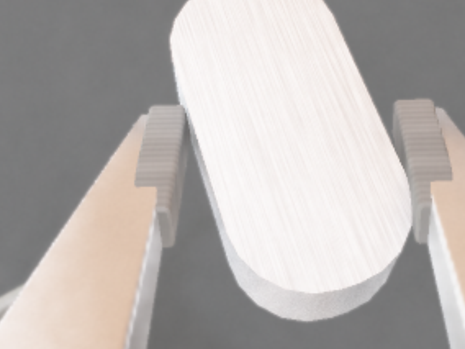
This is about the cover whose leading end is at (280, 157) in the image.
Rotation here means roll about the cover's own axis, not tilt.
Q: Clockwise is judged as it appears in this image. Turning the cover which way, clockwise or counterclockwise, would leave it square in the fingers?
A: Clockwise
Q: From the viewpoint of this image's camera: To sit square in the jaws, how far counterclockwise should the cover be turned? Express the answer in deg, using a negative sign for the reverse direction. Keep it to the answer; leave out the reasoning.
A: -18
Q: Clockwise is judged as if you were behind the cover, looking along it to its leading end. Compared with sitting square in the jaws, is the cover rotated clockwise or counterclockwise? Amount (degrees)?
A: 18° counterclockwise
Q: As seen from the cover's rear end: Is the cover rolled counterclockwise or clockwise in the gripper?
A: Counterclockwise
